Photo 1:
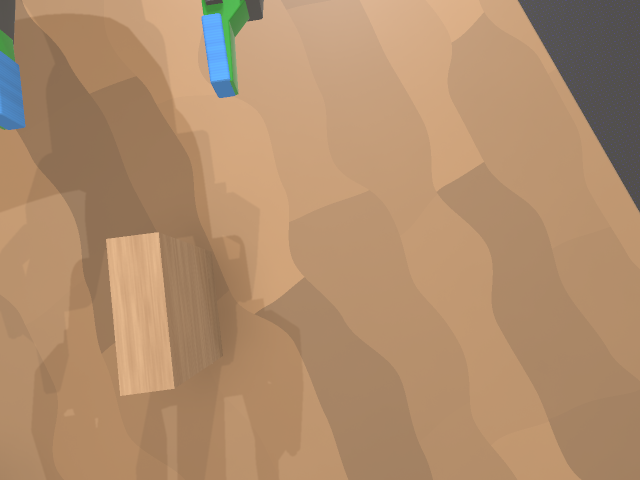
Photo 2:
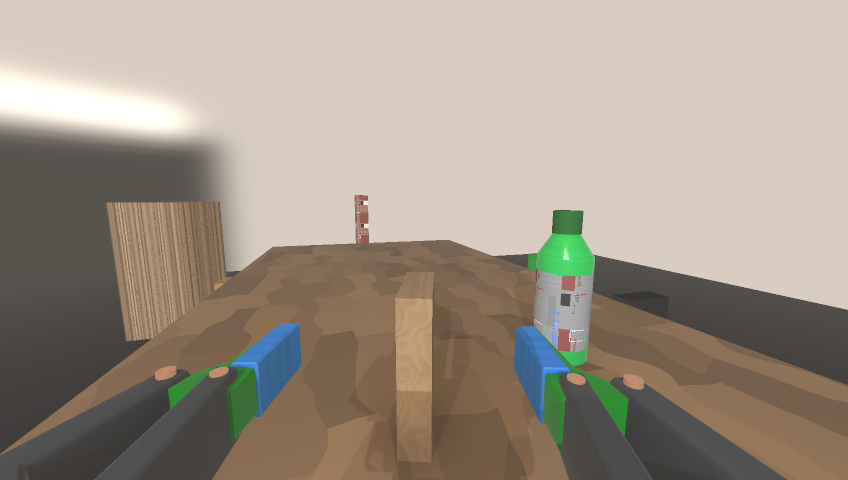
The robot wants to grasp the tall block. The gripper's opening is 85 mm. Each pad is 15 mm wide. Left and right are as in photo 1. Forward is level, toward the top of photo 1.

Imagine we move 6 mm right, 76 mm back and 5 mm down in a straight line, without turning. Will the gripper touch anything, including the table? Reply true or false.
false
